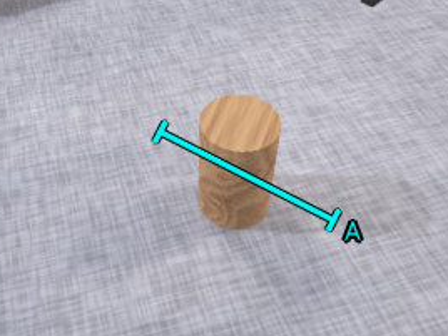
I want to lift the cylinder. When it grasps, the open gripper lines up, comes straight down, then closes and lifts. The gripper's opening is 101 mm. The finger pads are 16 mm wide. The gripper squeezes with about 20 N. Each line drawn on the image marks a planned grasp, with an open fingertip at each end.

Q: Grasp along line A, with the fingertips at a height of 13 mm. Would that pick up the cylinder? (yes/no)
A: yes
